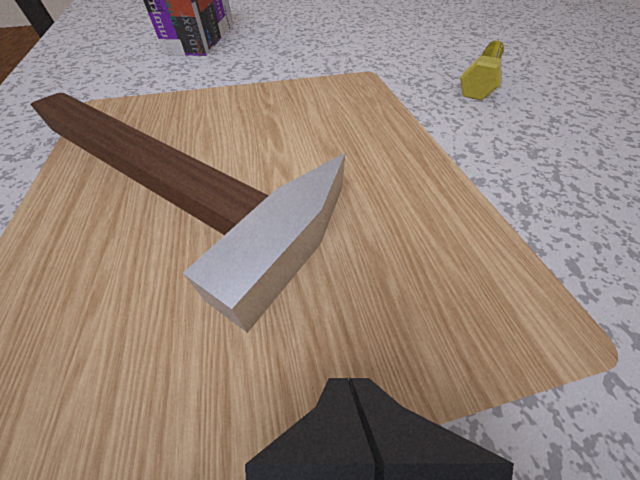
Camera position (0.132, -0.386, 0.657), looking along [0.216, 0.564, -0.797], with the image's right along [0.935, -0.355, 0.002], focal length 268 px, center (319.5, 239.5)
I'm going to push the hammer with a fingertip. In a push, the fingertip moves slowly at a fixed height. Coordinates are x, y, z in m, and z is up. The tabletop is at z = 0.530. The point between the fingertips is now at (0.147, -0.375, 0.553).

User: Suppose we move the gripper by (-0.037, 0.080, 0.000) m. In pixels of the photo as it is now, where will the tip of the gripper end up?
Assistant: (209, 242)

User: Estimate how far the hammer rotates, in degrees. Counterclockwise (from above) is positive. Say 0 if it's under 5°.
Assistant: -33
